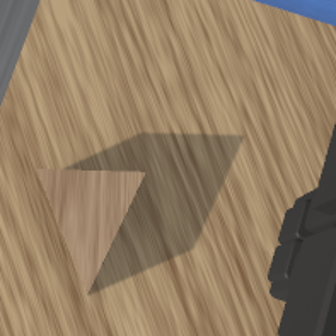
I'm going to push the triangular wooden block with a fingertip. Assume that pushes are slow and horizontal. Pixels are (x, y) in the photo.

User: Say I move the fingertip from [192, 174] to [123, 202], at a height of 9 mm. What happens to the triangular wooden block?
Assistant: It slides, and turns counterclockwise by about 20° (seen from above).
